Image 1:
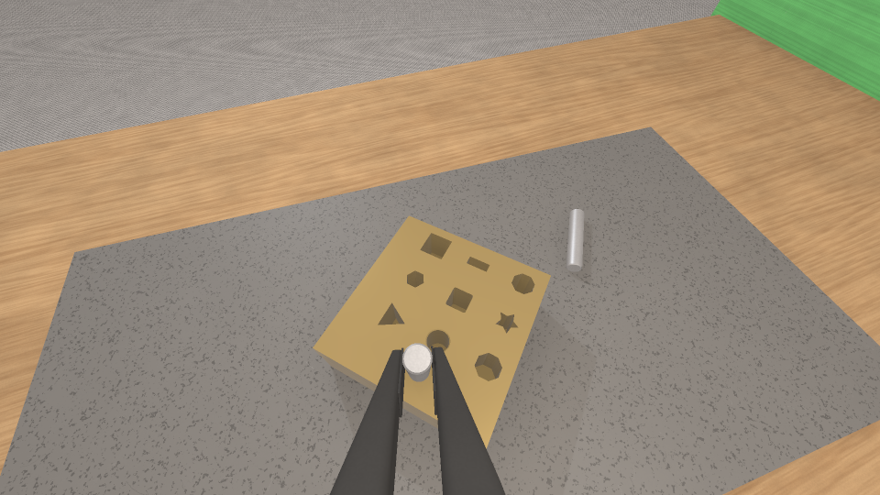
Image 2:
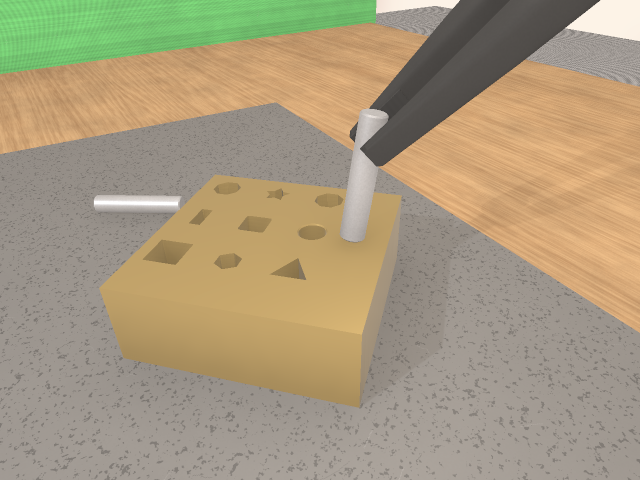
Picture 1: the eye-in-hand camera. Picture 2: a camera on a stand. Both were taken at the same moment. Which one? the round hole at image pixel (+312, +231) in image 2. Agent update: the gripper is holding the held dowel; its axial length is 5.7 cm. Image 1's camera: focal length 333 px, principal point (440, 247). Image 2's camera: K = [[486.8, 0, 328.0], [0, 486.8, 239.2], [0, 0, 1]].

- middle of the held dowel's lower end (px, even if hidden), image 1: (419, 370)
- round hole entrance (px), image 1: (438, 340)
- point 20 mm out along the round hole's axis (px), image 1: (438, 328)
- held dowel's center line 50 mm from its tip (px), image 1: (417, 360)
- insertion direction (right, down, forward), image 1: [-0.01, 0.55, 0.83]
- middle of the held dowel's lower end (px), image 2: (352, 236)
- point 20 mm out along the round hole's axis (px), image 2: (310, 193)
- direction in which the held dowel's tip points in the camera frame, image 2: [-0.13, 0.86, 0.49]
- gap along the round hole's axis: 1.1 mm
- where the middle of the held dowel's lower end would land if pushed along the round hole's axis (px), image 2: (351, 238)
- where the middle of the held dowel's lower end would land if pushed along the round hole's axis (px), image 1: (419, 370)

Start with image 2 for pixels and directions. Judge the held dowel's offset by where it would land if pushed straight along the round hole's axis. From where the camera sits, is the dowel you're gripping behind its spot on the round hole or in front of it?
In front

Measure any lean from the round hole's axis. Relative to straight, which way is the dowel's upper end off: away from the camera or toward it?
Its upper end is off away from the camera.

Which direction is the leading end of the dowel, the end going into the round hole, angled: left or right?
left

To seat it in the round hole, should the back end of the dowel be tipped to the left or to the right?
left

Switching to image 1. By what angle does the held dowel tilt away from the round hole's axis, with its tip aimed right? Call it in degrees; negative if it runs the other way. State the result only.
-1
